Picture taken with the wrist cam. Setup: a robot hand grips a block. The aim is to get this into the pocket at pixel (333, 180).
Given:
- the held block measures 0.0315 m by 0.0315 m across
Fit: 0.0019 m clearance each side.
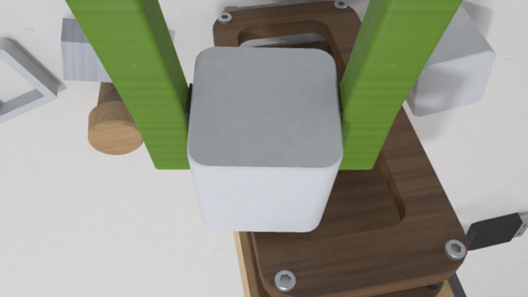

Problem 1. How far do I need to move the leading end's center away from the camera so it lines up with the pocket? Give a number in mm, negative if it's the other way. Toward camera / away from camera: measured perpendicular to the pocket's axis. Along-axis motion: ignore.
7.0

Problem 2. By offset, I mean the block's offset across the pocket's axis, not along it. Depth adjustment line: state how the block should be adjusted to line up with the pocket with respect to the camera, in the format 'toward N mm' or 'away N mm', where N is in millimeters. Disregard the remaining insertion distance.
away 7.0 mm

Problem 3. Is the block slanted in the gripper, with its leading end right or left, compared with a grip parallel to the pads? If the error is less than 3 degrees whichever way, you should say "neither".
neither

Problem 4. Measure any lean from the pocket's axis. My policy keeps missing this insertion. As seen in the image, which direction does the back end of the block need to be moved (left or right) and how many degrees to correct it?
Left, 2.2 degrees

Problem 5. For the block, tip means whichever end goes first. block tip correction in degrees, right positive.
2.2

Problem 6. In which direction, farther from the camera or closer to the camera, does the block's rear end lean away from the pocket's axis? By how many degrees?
Closer, 7.3 degrees

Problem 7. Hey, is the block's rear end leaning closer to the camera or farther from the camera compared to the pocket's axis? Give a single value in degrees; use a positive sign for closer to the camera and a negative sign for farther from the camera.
7.3

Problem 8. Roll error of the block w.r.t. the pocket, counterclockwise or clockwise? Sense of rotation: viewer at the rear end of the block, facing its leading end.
Clockwise

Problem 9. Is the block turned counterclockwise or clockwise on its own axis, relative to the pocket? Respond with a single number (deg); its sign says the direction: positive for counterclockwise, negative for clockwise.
-11.0

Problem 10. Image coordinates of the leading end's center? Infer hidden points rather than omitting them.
(261, 177)

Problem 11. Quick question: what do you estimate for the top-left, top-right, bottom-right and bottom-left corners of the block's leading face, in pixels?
(208, 129), (314, 131), (319, 231), (201, 229)

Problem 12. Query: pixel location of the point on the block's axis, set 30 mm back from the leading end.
(264, 116)

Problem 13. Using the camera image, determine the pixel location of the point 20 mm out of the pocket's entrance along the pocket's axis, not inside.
(342, 137)

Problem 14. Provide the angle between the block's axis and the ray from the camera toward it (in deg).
26.5 degrees

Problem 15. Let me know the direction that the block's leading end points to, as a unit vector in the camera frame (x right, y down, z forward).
[-0.03, 0.50, 0.87]

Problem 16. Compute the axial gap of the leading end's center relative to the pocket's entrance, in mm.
7.5 mm

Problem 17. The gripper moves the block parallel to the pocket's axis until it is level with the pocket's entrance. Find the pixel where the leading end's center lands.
(261, 192)

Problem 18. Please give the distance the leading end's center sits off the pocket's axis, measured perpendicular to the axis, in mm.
21.4 mm
